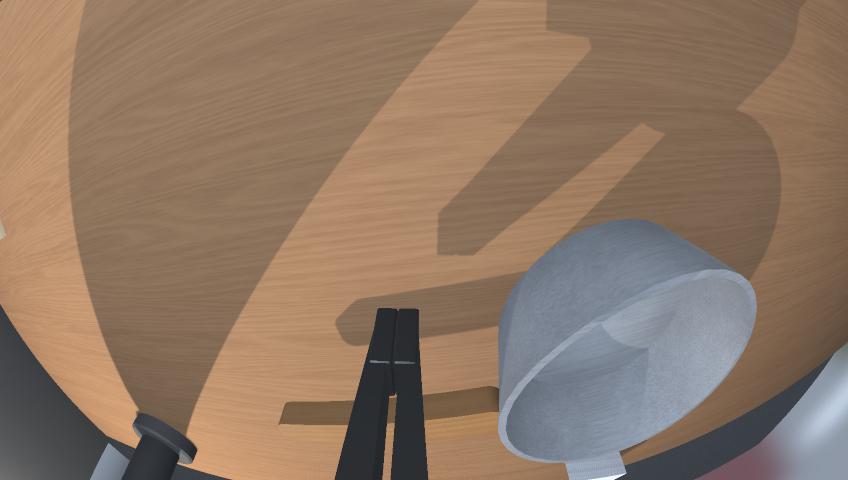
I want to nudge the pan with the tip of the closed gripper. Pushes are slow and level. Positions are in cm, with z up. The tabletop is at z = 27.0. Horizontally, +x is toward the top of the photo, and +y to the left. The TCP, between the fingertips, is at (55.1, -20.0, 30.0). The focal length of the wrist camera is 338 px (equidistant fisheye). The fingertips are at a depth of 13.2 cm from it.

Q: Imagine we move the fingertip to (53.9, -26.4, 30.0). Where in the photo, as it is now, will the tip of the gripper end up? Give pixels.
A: (547, 343)

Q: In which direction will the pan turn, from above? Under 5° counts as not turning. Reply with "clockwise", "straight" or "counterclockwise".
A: straight

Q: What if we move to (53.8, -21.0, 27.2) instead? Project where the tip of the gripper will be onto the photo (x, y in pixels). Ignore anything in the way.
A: (425, 306)

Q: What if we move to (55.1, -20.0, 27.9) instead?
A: (402, 293)

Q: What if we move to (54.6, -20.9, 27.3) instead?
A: (422, 295)

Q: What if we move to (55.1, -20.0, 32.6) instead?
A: (394, 376)
